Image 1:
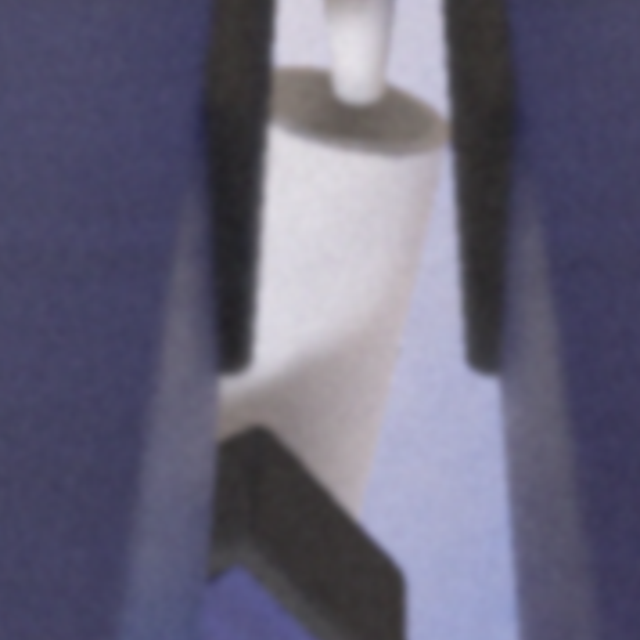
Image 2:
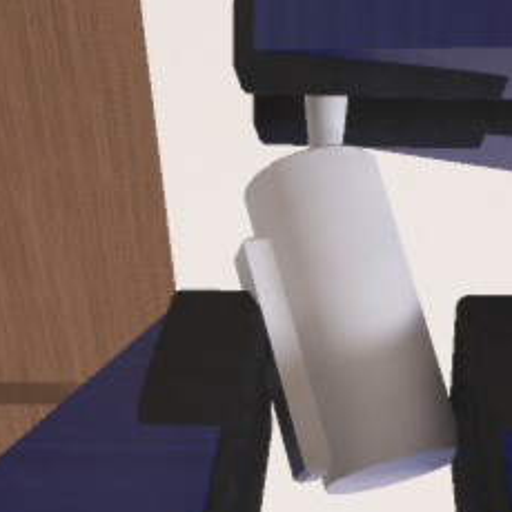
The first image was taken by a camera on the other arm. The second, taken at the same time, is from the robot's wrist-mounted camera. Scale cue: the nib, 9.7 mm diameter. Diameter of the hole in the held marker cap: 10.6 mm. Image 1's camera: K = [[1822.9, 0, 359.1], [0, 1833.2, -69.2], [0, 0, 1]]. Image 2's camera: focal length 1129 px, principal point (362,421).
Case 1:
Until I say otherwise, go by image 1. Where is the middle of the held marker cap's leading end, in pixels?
(345,105)

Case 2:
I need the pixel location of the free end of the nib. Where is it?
(359,87)

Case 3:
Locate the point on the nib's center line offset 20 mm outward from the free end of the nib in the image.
(359,341)

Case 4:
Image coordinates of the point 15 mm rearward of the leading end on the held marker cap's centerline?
(294,332)

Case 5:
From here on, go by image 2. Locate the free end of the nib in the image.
(325,157)

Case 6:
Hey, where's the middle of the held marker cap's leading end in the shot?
(309,179)

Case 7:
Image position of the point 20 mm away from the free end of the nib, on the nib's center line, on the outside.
(321,368)

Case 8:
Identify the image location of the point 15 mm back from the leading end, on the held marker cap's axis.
(352,326)

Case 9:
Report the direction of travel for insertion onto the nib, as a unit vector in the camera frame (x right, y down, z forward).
[0.02, -1.00, 0.01]

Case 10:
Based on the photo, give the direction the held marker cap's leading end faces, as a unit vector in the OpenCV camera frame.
[-0.27, -0.94, 0.22]

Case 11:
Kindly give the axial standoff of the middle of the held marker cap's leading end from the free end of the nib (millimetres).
2.3

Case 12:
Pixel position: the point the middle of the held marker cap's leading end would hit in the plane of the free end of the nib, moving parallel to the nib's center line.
(310,154)

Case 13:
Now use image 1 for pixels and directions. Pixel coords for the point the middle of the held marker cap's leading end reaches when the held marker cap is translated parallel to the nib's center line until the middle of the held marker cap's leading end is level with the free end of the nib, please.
(345,73)

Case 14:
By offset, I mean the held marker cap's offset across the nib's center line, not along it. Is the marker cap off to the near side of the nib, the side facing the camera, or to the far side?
far

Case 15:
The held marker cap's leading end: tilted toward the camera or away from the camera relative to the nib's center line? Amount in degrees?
17° away

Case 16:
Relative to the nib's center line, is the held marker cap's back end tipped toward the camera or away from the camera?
toward

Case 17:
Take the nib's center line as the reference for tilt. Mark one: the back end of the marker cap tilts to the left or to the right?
left

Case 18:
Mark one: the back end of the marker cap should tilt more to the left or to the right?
right

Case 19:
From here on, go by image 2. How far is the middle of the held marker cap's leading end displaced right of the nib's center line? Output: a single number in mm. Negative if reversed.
-1.4

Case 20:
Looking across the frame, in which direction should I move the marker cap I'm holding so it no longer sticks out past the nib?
To the right.
